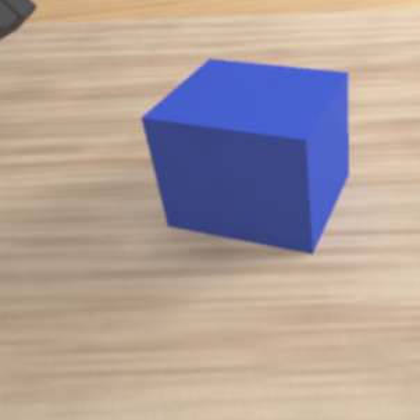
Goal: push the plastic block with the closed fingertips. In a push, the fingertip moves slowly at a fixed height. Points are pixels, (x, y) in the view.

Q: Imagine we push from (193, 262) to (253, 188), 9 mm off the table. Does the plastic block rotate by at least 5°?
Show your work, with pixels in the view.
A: In the view, it goes mostly up.
The center of mass is at (257, 149). Projected to the push's height, it's at (261, 179).
The push's line passes through the center of mass.
Pushing up, through the center of mass, slides it with almost no turn.
Answer: No
